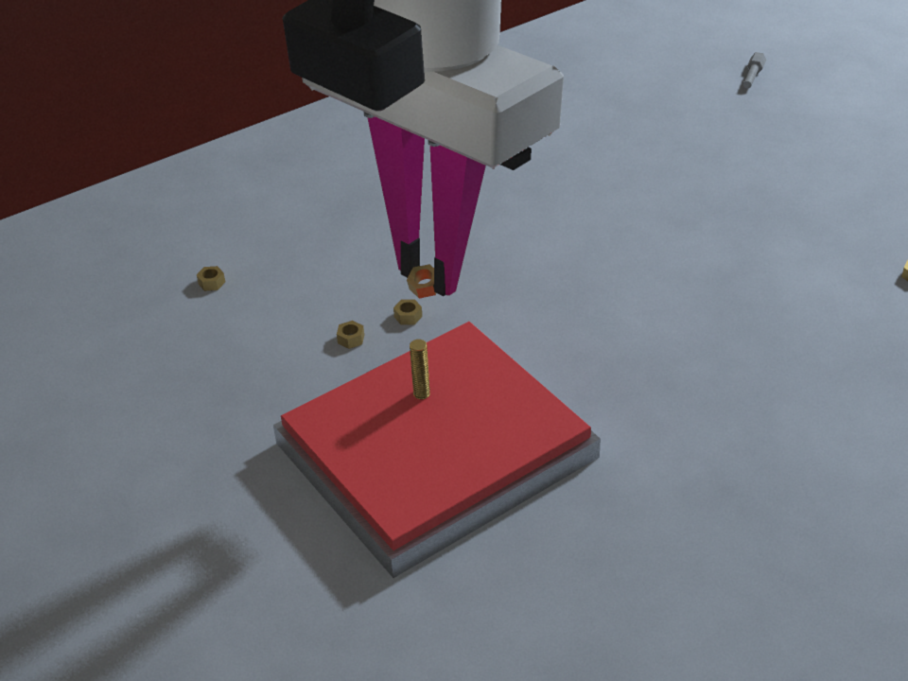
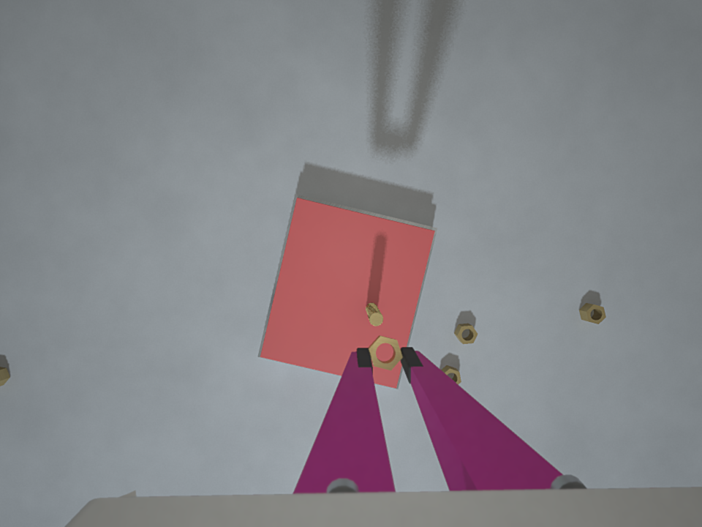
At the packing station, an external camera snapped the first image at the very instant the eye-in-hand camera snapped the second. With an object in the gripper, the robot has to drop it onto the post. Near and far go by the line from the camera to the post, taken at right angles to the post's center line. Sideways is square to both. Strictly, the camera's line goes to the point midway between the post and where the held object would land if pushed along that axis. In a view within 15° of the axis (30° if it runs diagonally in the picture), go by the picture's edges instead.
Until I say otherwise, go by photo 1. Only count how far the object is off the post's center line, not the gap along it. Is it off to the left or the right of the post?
right
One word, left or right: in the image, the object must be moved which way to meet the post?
left
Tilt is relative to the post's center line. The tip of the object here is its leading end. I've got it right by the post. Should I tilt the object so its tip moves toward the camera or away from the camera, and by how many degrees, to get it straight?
Tip toward the camera, 10°
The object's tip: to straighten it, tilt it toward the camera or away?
Toward, by 10°.
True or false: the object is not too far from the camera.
False
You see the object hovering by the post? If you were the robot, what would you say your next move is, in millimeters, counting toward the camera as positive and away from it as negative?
+6 mm
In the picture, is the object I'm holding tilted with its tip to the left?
No
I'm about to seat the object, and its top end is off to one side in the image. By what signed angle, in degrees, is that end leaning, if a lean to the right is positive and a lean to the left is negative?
-8°
